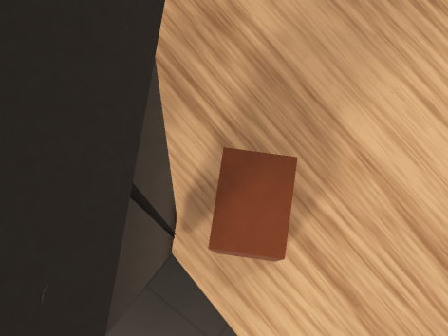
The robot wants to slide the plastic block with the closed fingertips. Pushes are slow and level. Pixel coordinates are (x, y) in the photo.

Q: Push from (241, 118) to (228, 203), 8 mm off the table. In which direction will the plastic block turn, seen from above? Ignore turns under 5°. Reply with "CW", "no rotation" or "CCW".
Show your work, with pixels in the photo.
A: In the photo, it goes mostly down.
The center of mass is at (252, 210). Projected to the push's height, it's at (251, 215).
The push's line passes left of the center of mass.
Pushing down, left of the center of mass, turns it counterclockwise.
Answer: CCW
